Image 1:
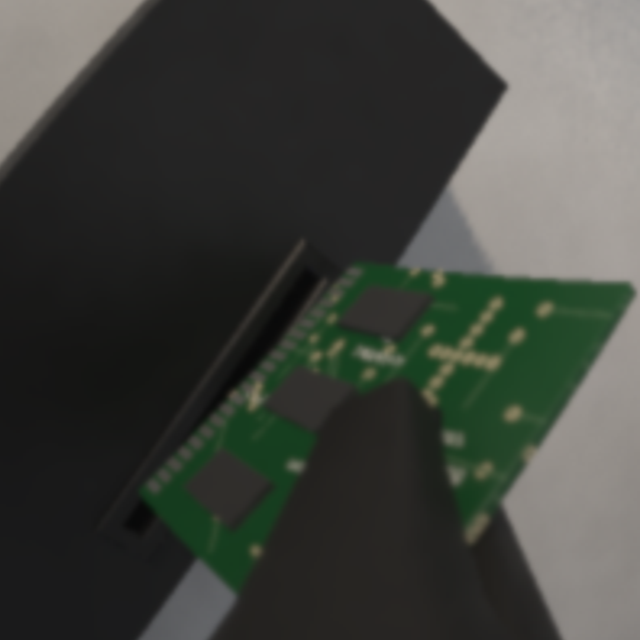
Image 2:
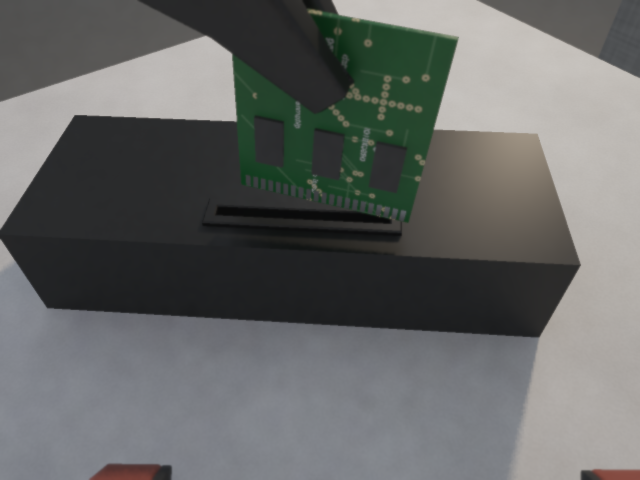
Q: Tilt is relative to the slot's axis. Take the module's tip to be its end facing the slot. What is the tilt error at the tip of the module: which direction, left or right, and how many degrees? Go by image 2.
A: Left, 4°

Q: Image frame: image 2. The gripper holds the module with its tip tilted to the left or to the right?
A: The tip is tilted to the left.

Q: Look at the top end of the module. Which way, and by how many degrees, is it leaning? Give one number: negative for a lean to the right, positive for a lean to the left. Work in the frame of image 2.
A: -4°

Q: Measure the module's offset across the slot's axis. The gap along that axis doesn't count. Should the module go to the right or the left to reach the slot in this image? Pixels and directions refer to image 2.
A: The left

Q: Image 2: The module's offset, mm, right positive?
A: 5.5 mm

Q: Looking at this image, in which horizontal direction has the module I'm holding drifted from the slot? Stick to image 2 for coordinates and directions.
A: To the right.

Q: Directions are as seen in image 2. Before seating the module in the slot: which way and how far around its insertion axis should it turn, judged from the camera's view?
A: counterclockwise 11°

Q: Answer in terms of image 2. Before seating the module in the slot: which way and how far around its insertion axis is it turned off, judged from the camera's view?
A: clockwise 11°

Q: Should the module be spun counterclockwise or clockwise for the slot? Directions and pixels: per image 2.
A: Counterclockwise
